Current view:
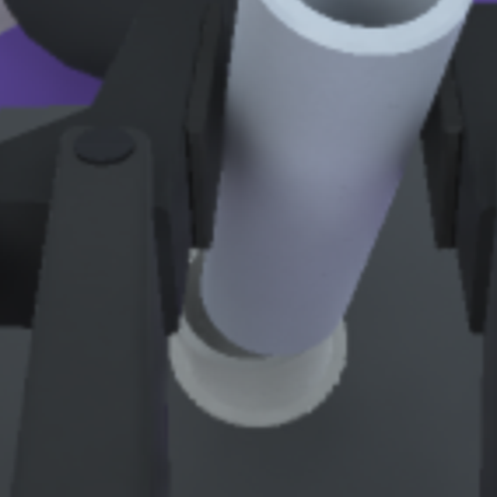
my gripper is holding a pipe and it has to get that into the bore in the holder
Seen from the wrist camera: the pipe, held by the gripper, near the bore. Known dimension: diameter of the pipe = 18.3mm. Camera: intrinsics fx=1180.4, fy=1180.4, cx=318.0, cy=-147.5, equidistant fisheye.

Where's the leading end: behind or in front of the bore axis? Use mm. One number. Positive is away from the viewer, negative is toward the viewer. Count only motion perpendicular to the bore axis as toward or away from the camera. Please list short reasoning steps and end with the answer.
Leading end at [275, 287], bore at [251, 293]
Gap along the axis ≈ 7.9 mm
Pushed straight in, it lands at [276, 310]
Its miss has a component of 19.8 px toward the viewer
Scale that way ≈ 6.96 px/mm
Offset = 19.8 / 6.96 = 2.8 mm
Final answer: -2.8

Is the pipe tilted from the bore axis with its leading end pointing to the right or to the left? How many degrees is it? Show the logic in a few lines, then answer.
Leading end at [275, 287]
50 mm back along its center line: [332, 72]
If it were straight, that would be at [258, 71]
The difference has a component of 74.4 px to the right
At about 11.26 px/mm, that's 74.4 / 11.26 = 6.6 mm
Its upper end leans asin(6.6 / 50) = 8° that way, so its leading end points to the left
Final answer: 8 degrees left

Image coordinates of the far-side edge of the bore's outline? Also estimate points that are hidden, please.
[245, 230]

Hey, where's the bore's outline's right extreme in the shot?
[322, 286]

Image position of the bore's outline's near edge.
[258, 359]

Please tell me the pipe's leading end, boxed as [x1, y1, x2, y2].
[201, 222, 347, 355]

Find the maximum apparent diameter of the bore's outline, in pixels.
142

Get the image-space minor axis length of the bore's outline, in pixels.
128

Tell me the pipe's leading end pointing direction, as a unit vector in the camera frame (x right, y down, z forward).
[-0.13, 0.69, 0.71]
